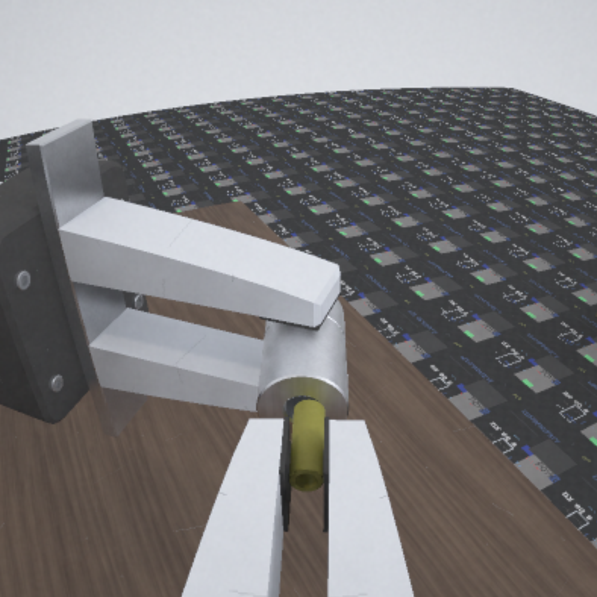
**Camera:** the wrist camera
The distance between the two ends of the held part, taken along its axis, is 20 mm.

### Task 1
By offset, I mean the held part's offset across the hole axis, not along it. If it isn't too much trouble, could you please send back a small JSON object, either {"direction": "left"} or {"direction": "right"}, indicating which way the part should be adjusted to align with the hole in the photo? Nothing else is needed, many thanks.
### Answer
{"direction": "left"}
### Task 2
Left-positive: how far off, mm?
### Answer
-1.4 mm
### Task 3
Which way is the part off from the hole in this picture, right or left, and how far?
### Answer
Right, 1.4 mm
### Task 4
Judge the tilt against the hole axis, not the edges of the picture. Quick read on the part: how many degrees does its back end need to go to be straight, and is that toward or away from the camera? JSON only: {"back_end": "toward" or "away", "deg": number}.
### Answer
{"back_end": "away", "deg": 2}
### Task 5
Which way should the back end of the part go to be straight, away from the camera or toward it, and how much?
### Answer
Away from the camera, 2 degrees.
